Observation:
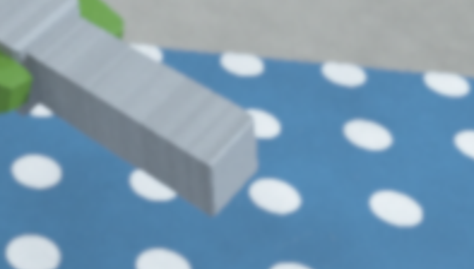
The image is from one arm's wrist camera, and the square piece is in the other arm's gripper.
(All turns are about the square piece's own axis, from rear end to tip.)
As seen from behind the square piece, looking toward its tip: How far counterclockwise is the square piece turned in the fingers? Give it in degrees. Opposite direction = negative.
-17
